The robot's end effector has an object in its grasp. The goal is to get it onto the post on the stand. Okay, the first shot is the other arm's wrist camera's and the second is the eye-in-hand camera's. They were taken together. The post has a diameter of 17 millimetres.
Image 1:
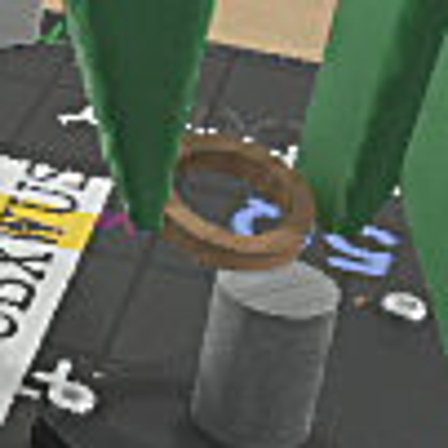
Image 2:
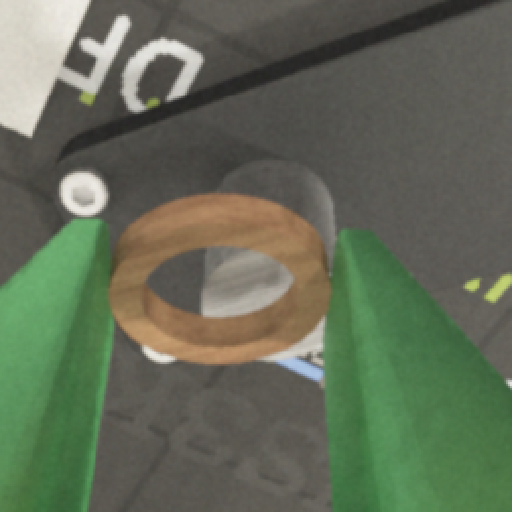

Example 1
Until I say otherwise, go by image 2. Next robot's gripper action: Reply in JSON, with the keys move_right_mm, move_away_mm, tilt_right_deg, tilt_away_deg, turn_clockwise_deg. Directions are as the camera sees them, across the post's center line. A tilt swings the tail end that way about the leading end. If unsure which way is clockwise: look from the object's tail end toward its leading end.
{"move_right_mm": 6.2, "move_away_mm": 9.2, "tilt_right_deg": -3, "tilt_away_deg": -16, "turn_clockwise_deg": 0}
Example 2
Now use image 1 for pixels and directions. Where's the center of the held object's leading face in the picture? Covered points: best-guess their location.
(222, 212)
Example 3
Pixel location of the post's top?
(277, 284)
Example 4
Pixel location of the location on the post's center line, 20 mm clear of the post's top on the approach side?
(304, 158)
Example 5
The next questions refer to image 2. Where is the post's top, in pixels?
(270, 306)
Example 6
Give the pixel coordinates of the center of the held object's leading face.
(219, 268)
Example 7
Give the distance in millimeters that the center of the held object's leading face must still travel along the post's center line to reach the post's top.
6.3 mm
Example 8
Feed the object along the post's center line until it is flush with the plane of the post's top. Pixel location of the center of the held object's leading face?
(221, 239)
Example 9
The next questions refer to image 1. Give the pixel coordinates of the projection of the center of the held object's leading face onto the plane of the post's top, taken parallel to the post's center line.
(214, 250)
